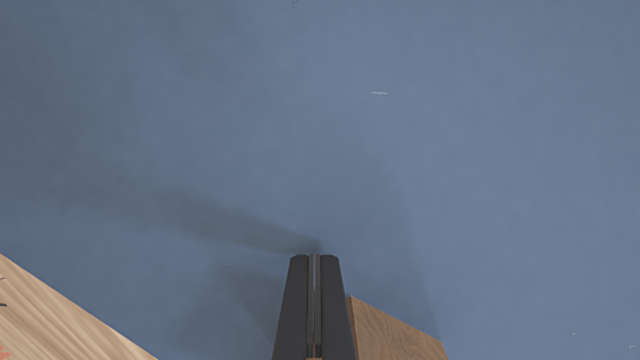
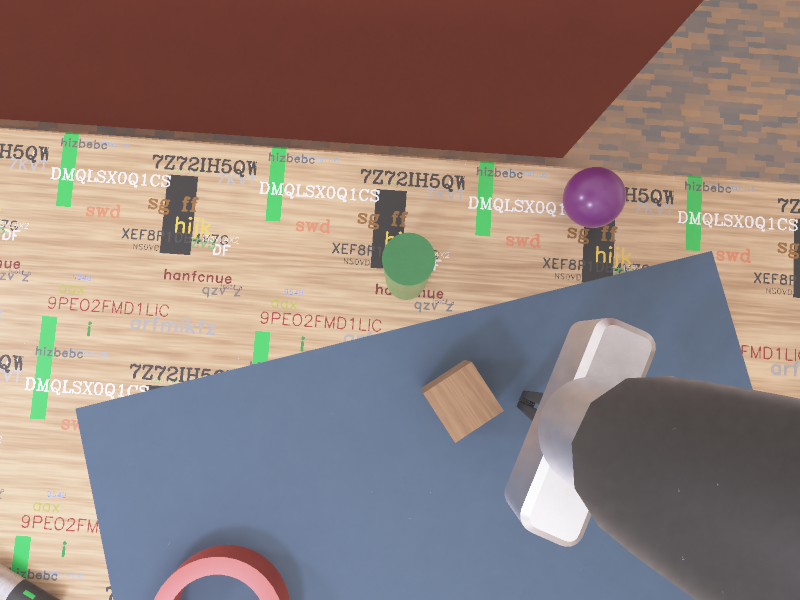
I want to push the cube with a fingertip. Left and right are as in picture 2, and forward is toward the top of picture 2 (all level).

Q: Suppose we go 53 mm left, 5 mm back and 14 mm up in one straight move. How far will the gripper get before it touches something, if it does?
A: About 18 mm
